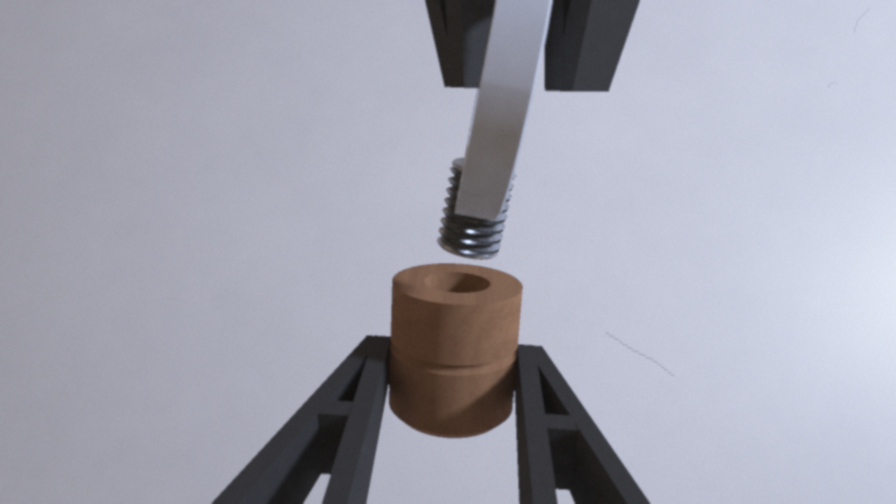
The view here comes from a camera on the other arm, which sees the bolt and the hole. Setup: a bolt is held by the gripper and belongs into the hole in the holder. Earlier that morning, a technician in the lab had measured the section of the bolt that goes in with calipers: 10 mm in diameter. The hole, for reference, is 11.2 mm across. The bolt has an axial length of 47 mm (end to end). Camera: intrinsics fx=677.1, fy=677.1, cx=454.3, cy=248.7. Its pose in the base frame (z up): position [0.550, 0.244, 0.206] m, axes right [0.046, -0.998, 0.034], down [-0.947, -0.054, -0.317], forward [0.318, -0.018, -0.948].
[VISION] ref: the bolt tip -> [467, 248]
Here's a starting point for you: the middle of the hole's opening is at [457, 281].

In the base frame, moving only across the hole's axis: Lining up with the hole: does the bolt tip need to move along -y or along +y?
+y
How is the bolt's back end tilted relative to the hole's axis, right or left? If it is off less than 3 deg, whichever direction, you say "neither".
right
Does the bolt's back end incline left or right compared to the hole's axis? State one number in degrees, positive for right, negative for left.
+8
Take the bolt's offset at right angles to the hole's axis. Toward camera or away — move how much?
9 mm away from the camera.
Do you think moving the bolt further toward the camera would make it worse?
Yes
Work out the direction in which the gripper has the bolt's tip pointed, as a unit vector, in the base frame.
[-0.78, 0.12, -0.61]
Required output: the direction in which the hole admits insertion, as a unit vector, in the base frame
[-0.83, 0.00, -0.56]
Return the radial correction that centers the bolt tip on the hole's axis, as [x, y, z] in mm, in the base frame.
[4.8, 1.1, -7.1]
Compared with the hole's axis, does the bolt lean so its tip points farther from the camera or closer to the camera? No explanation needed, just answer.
farther
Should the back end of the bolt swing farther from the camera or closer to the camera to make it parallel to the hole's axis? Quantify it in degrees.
farther, 4 deg
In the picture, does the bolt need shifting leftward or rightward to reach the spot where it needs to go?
It needs shifting leftward.
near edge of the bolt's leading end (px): [467, 258]
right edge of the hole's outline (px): [490, 283]
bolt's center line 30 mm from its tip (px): [508, 46]
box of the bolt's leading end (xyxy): [436, 237, 498, 260]
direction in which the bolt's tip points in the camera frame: [-0.18, 0.93, 0.33]
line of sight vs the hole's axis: 72 deg
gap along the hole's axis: 8 mm
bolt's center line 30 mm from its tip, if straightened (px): [479, 43]
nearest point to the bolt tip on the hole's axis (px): [460, 234]
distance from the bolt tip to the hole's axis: 9 mm
